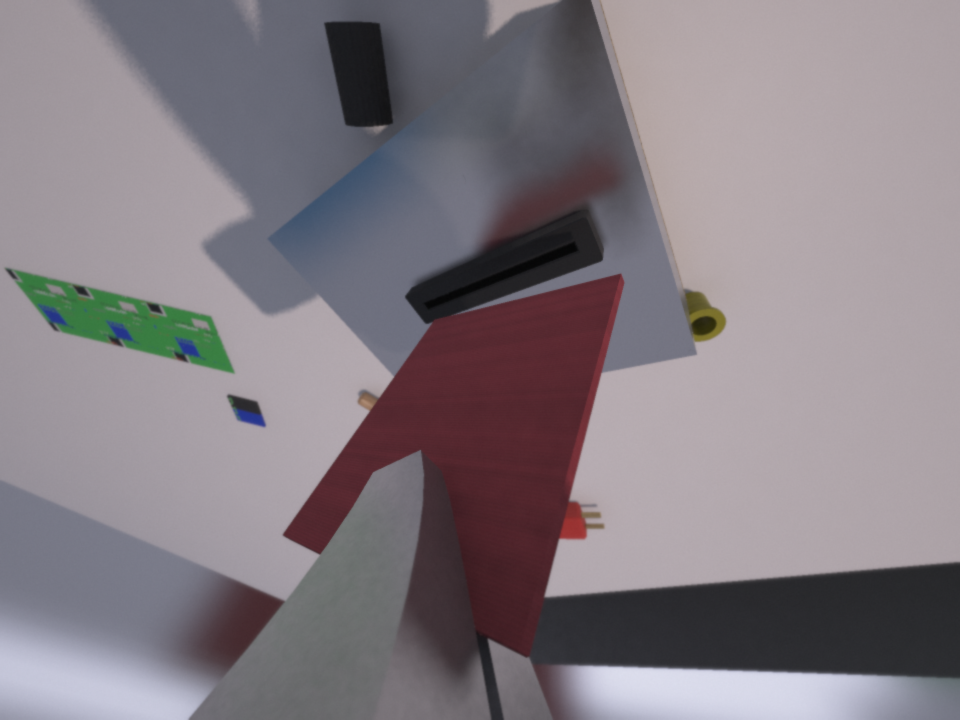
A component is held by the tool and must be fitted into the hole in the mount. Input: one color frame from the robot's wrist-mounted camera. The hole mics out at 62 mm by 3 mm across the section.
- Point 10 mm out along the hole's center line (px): (482, 297)
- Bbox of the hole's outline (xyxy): [423, 243, 577, 310]
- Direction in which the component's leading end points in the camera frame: [0.39, -0.71, 0.58]
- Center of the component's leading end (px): (512, 304)
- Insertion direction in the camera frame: [0.28, -0.68, 0.68]
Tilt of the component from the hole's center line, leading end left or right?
Right
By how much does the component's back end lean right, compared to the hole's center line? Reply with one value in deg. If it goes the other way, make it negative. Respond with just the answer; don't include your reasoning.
-4
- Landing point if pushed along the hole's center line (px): (527, 265)
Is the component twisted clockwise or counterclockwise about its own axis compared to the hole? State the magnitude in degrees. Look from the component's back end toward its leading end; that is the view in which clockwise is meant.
Clockwise, 1 deg
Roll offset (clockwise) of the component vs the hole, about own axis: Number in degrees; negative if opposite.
1
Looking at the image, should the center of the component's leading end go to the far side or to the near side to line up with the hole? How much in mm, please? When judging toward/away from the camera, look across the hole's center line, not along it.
Far side, 11.5 mm
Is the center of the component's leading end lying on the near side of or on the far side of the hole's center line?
Near side
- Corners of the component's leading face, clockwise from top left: (434, 319), (620, 272), (624, 282), (439, 325)
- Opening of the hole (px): (490, 281)
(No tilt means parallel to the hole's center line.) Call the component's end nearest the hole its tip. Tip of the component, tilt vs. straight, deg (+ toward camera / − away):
7°
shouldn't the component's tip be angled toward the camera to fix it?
no
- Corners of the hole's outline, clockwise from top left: (423, 304), (573, 243), (577, 251), (427, 310)
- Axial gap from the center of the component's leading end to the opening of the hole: 22.1 mm
